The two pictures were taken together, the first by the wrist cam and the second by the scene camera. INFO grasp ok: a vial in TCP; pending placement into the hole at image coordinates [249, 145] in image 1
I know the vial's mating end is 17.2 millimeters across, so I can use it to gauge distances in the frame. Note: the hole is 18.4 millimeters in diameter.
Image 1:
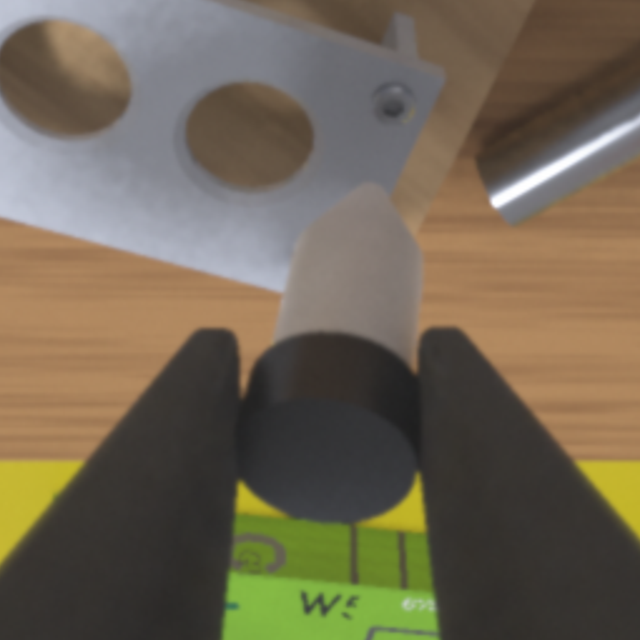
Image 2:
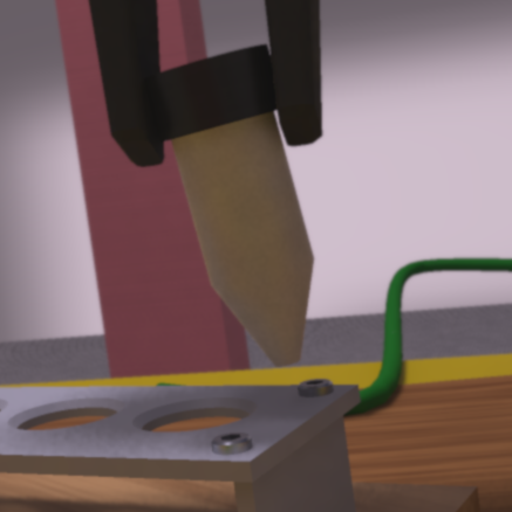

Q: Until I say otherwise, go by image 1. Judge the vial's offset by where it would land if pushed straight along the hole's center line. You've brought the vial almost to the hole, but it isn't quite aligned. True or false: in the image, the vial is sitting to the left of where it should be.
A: False

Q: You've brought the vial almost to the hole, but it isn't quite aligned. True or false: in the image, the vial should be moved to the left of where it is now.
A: True

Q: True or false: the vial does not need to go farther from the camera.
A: True

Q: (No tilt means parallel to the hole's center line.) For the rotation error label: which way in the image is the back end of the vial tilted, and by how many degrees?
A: Left, 7.5°

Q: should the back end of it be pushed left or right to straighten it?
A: right

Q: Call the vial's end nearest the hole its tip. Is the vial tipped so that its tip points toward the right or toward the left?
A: Its tip points toward the right.
